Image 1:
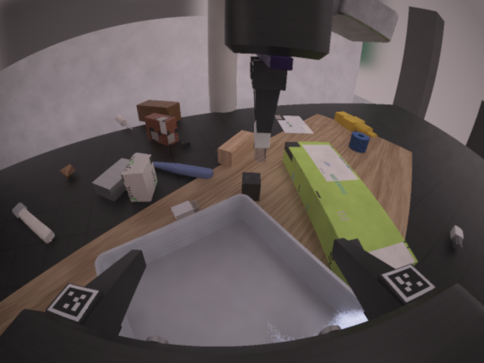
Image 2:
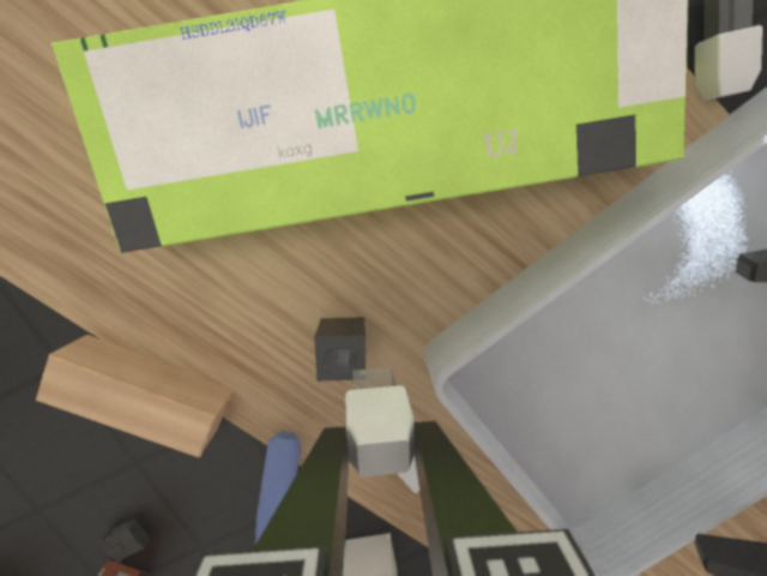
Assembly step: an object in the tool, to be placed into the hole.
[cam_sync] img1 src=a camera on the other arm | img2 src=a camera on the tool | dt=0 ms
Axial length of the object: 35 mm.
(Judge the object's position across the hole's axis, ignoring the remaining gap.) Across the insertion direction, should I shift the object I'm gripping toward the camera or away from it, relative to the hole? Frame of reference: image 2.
I should shift it away from the camera.

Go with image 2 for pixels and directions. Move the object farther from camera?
Yes

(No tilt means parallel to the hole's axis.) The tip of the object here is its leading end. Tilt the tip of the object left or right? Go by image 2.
Right

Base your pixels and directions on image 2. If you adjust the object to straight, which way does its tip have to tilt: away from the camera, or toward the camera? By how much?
Away from the camera, 2 degrees

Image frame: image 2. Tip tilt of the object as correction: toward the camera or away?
As correction, the tip should be tilted 2° away from the camera.

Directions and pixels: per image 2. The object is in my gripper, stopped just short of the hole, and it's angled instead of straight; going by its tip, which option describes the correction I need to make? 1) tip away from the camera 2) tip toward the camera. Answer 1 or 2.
1

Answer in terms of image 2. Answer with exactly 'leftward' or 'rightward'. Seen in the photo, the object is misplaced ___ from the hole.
rightward
